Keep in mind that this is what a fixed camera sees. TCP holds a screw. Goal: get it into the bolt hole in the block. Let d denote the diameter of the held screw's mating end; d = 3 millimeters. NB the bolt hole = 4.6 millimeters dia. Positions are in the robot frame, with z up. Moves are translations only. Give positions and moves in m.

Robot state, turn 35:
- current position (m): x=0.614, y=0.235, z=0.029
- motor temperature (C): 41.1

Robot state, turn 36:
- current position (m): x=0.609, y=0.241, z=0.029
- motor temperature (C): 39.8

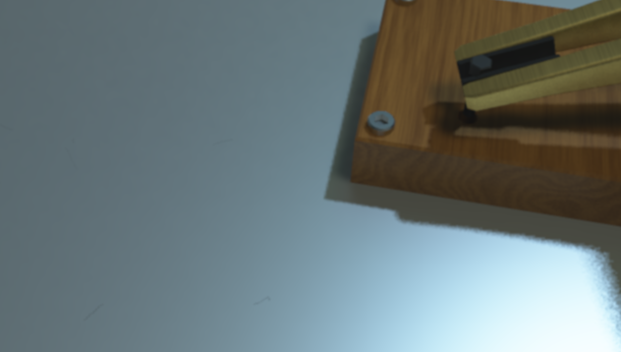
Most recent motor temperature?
39.8 C
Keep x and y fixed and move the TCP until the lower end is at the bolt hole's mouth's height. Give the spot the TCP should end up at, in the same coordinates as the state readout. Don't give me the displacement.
x=0.609, y=0.241, z=0.028
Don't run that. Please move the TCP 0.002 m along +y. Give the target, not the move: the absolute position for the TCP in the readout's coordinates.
x=0.609, y=0.243, z=0.029
